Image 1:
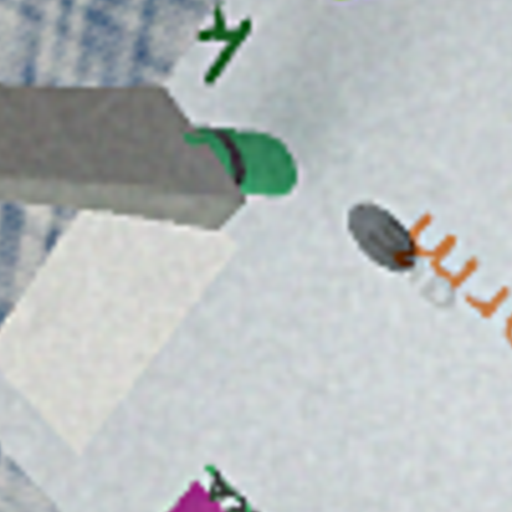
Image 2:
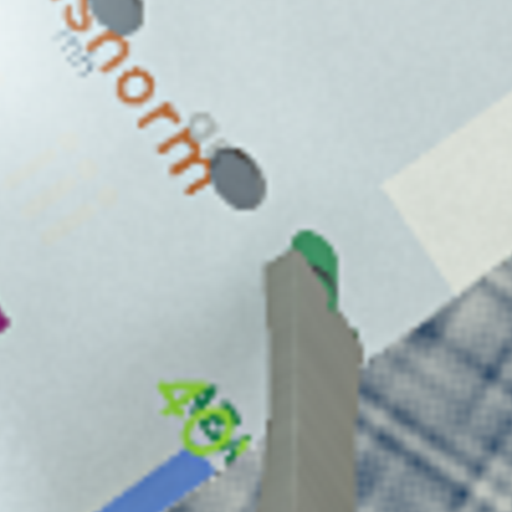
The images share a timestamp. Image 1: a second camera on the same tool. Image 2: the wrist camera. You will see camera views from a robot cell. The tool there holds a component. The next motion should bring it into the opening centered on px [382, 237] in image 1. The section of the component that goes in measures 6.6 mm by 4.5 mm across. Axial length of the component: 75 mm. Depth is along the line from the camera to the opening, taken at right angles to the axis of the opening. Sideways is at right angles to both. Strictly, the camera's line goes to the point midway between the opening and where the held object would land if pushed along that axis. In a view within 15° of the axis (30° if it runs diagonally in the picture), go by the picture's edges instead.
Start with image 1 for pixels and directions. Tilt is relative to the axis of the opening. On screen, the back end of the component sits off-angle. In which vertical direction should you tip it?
Down
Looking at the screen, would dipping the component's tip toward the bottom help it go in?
No
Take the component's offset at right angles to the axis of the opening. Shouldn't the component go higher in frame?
No
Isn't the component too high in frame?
Yes
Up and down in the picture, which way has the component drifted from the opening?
Up
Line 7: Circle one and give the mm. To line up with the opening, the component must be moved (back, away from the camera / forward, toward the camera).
Forward, toward the camera, 5 mm
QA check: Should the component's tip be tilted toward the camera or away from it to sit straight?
The tip should be tilted 18° toward the camera.
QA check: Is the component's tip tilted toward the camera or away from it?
The tip is tilted 18° away from the camera.
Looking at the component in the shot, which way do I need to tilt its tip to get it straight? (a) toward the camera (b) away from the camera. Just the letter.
a
